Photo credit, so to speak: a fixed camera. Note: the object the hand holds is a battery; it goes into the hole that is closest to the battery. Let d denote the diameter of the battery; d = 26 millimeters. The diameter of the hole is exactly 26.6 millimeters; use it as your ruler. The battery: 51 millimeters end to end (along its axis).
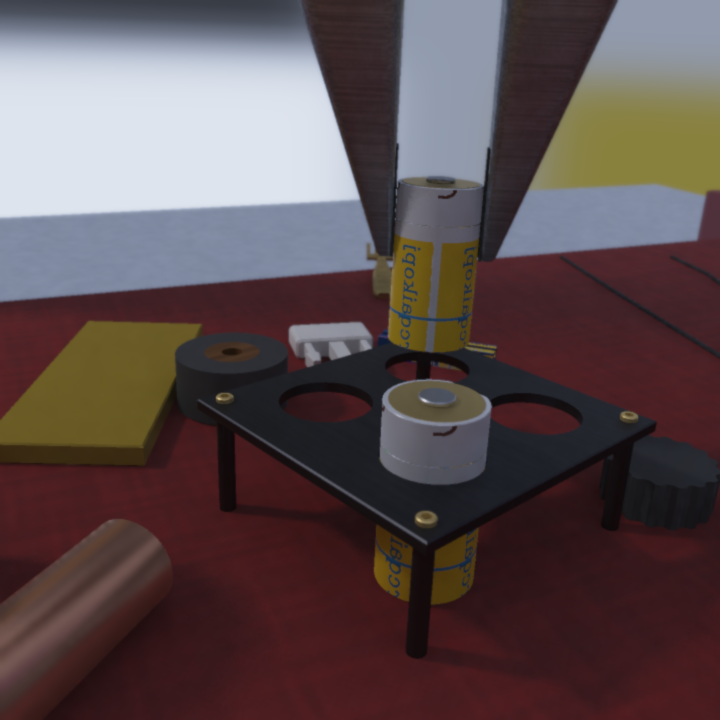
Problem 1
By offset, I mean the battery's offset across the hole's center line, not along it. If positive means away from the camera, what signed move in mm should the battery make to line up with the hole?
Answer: -10 mm

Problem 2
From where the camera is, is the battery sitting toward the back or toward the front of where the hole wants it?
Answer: back

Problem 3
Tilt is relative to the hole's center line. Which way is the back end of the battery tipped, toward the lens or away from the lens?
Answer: Away from the lens

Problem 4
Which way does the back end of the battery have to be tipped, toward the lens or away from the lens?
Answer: Toward the lens

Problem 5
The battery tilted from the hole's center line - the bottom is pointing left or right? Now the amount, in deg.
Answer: 0°

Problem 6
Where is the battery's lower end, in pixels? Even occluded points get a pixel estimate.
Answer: [428, 339]

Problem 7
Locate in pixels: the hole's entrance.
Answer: [427, 367]

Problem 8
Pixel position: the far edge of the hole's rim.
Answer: [428, 352]

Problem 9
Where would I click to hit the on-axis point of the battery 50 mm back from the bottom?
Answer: [440, 182]

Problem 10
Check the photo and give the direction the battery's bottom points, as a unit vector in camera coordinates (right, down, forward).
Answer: [-0.05, 0.94, 0.34]

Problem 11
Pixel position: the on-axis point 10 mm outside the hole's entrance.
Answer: [429, 337]

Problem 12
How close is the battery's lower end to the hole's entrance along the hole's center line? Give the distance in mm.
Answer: 6 mm

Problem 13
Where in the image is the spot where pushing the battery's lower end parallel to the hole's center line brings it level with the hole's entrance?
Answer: [427, 355]

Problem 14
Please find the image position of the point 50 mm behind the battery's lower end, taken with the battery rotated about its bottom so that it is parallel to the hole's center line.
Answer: [439, 182]

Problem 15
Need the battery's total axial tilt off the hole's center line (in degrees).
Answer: 2°
